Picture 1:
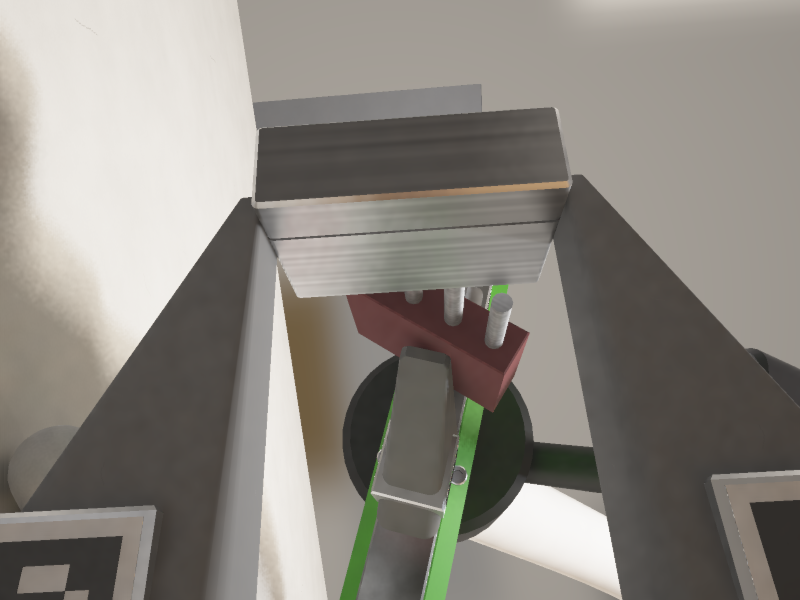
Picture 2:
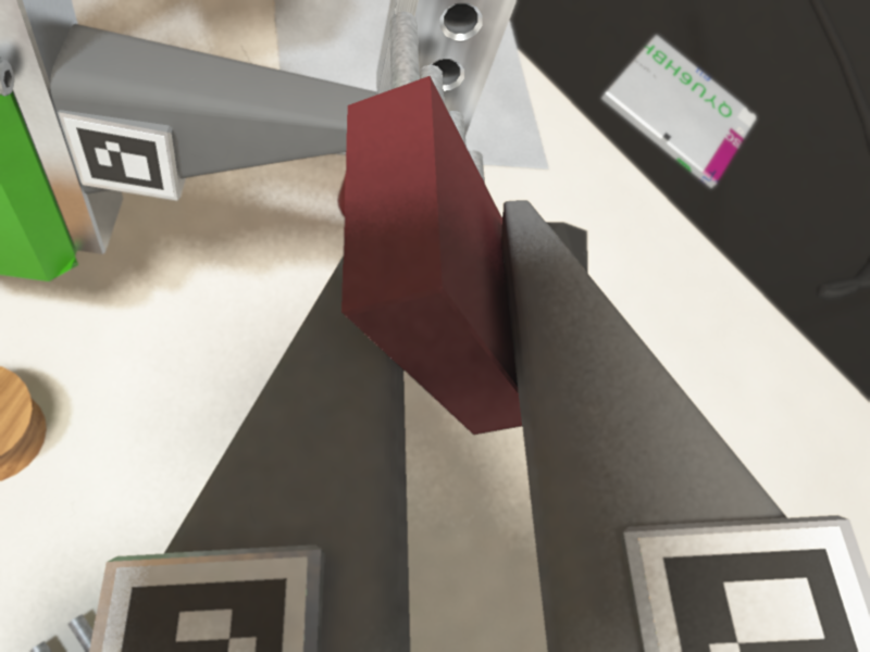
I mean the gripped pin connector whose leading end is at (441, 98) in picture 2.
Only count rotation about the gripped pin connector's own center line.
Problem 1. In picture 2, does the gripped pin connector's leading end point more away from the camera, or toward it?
Away
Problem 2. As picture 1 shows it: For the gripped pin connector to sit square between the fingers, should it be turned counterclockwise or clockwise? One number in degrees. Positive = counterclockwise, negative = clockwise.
18.5
